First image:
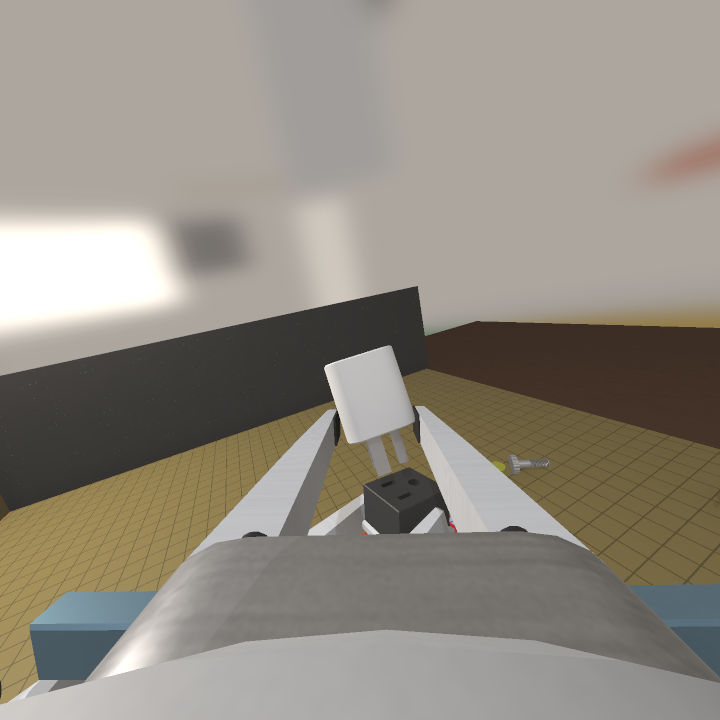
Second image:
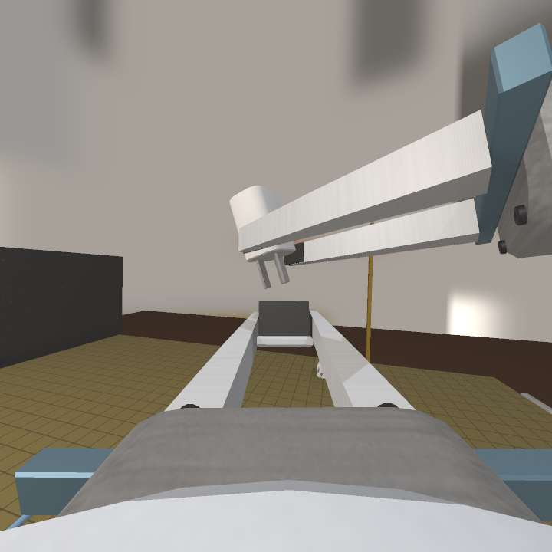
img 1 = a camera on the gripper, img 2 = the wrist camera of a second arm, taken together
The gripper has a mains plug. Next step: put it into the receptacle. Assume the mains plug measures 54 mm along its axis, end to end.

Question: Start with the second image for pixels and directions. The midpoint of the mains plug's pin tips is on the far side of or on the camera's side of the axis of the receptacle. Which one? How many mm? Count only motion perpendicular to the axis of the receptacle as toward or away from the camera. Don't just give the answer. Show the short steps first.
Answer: The second image: tip at [280, 284], receptacle at [285, 302]
The first image: tip at [392, 466], receptacle at [404, 486]
Let g be the gap along the axis, d the offset away from the second image's camera, and s the offset to the right in the second image
s ≈ -2.4 mm
In the second image it looks 10.6 mm out along the axis: 1.0 g - 0.06 d = 10.6
In the first image it looks -5.2 mm across the axis (right is positive): 0.73 d + 0.68 s = -5.2
Solving: g = 10.3 mm, d = -4.9 mm
Answer: 4.9 mm to the camera's side
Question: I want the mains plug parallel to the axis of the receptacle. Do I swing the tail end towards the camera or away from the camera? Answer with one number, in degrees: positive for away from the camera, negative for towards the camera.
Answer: 7
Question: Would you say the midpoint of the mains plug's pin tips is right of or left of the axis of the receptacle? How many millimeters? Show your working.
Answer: Tip at [280, 284], receptacle at [285, 302]
Gap along the axis ≈ 10.4 mm
Pushed straight in, it lands at [281, 301]
Its miss has a component of 4.1 px left
Scale that way ≈ 1.68 px/mm
Offset = 4.1 / 1.68 = 2.4 mm
Answer: 2.4 mm left
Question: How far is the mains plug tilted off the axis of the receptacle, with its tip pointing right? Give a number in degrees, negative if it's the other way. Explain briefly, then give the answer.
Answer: Tip at [280, 284]
50 mm back along its center line: [257, 205]
If it were straight, that would be at [280, 206]
The difference has a component of 22.2 px left
At about 1.61 px/mm, that's 22.2 / 1.61 = 13.8 mm
Its tail end leans asin(13.8 / 50) = 16° that way, so its tip points right
Answer: 16
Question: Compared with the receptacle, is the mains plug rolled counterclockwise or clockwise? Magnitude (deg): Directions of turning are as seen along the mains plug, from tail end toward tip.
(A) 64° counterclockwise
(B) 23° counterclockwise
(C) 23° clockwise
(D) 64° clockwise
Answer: C
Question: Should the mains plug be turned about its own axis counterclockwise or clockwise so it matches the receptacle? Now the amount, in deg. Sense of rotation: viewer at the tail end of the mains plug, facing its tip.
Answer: 23° counterclockwise
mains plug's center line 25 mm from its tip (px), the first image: [375, 415]
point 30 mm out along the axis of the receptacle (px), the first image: [402, 424]
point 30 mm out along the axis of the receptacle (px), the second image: [284, 254]
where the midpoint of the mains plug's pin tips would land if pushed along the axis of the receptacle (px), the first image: [393, 487]
